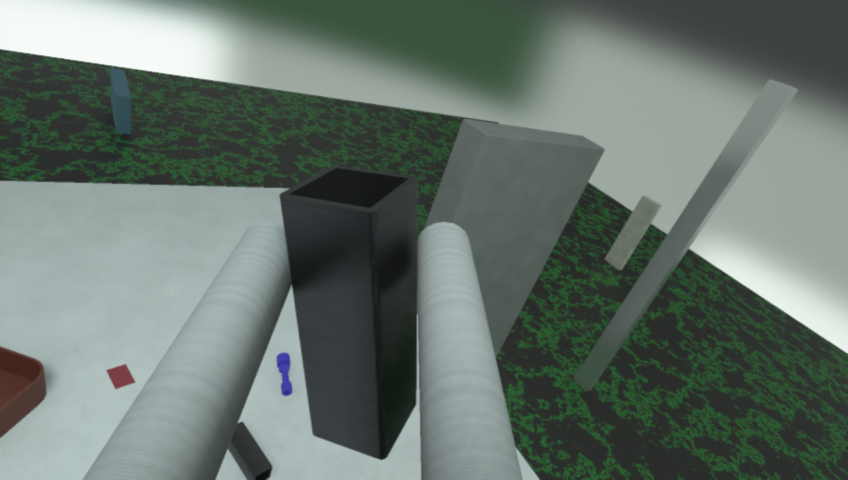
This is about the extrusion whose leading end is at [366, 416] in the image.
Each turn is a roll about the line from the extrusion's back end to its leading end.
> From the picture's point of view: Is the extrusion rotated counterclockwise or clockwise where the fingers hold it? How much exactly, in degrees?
clockwise, 23.2 deg
